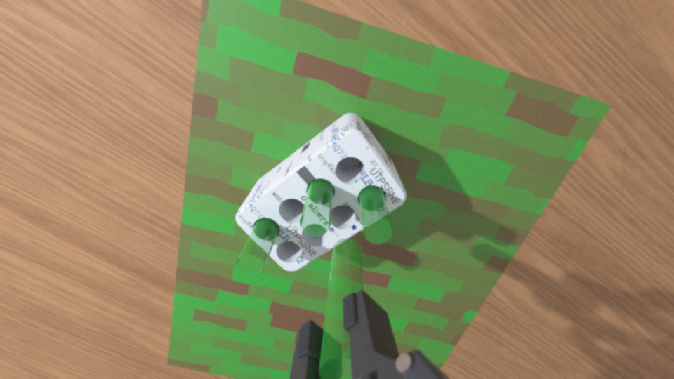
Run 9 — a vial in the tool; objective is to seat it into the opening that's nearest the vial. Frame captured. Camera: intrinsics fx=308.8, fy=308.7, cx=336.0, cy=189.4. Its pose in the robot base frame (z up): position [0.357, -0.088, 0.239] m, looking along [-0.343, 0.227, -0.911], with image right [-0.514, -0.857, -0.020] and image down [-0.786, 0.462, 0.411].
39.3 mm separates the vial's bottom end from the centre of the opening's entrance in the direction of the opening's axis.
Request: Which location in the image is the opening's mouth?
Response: [342, 217]

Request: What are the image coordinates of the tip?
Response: [347, 249]

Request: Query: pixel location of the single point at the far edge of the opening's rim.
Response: [342, 229]

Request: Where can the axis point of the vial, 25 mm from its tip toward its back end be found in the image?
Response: [346, 279]

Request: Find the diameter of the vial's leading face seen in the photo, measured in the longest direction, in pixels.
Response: 26

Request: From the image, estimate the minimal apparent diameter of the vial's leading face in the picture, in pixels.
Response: 22

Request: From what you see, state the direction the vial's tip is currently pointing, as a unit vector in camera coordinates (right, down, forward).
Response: [0.05, -0.40, 0.92]

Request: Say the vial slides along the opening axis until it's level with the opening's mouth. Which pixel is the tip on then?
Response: [346, 215]

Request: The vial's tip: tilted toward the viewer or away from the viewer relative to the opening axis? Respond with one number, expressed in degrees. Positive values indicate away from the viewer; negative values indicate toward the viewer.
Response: 0.7

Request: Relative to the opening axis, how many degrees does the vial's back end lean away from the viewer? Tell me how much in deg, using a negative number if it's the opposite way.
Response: -0.7

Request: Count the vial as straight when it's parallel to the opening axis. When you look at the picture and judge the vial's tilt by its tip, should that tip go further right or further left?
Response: The tip should go further left.

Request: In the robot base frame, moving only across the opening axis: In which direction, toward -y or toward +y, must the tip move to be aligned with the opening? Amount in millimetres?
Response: 3.1 mm +y

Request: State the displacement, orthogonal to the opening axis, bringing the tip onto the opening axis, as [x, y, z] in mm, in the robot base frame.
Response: [0.4, 3.1, 0.0]

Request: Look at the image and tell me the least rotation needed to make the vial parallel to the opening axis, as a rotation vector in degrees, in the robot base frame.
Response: [1, -2, 0]

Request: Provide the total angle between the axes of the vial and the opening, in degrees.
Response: 2.1
